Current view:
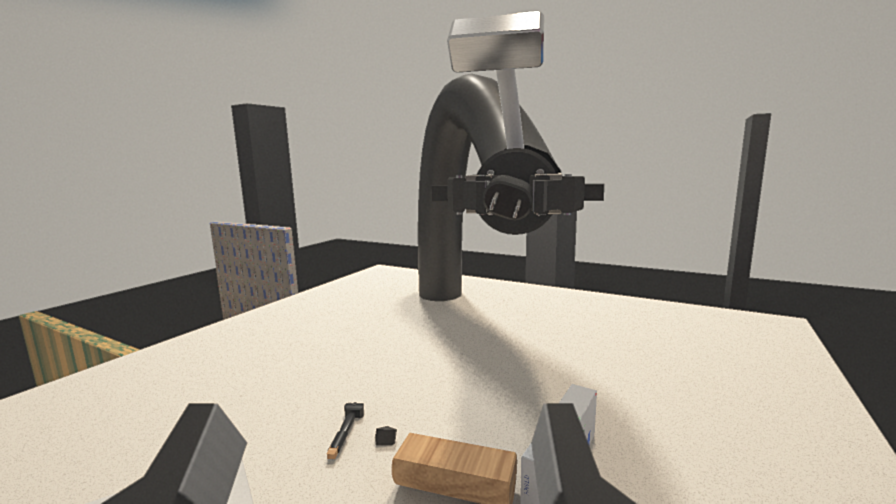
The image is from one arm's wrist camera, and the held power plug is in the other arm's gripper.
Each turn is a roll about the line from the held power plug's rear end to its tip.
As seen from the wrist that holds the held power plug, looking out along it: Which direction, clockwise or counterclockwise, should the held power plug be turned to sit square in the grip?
clockwise
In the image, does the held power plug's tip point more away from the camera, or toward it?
toward
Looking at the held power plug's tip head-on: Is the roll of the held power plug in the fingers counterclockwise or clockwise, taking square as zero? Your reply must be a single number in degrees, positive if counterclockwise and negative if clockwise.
-18
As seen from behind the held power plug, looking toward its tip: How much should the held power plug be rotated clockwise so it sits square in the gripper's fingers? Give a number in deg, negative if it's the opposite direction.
18
